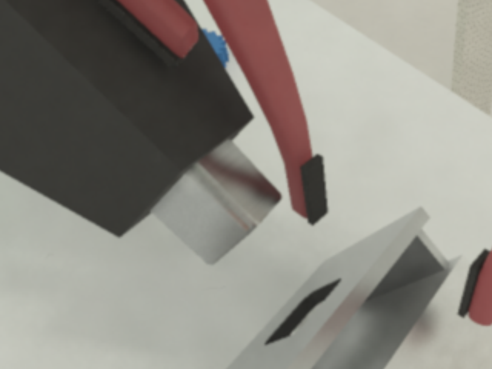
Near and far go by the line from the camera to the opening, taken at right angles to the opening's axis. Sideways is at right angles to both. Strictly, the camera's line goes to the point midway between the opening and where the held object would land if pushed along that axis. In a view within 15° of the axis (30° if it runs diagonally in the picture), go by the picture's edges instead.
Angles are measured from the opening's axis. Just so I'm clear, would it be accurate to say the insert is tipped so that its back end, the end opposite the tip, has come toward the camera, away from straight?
Yes
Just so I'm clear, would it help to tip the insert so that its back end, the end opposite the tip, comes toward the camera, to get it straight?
No
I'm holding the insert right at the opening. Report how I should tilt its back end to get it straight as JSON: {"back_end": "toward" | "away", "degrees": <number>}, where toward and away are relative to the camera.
{"back_end": "away", "degrees": 3}
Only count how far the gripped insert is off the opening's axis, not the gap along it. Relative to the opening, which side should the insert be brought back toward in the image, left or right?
Left
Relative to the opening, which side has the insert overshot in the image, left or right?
Right
